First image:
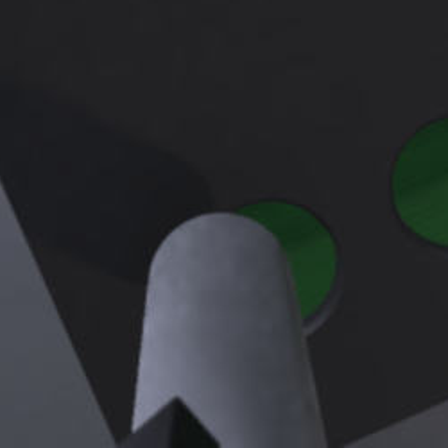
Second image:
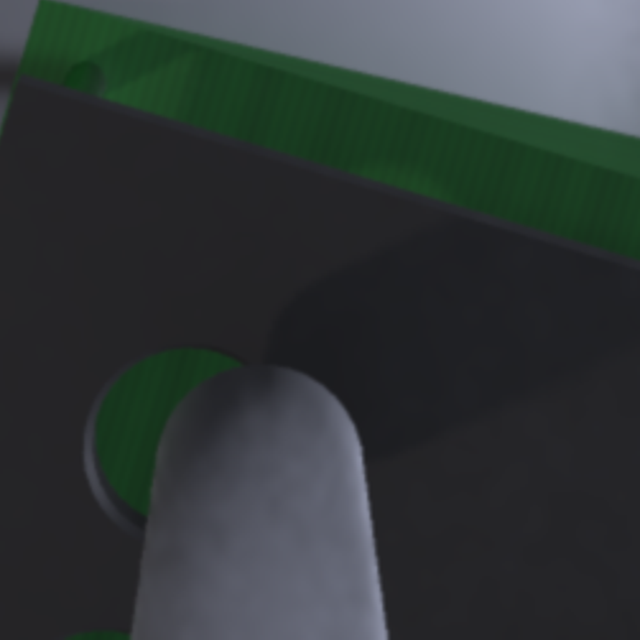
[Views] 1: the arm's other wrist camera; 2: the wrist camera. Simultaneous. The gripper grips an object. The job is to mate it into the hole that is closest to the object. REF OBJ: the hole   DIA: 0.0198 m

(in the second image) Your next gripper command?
Shift the object 7.0 mm left and 4.0 mm farther from the camera. Then guide it straight in.
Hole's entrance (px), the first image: (271, 271)
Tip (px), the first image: (221, 285)
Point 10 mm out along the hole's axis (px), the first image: (275, 298)
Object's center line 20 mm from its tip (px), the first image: (223, 349)
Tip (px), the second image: (259, 467)
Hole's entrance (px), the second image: (188, 448)
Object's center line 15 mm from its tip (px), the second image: (259, 539)
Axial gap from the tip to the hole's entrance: 13.6 mm
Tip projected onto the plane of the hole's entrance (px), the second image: (259, 412)
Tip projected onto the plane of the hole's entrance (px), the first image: (219, 250)
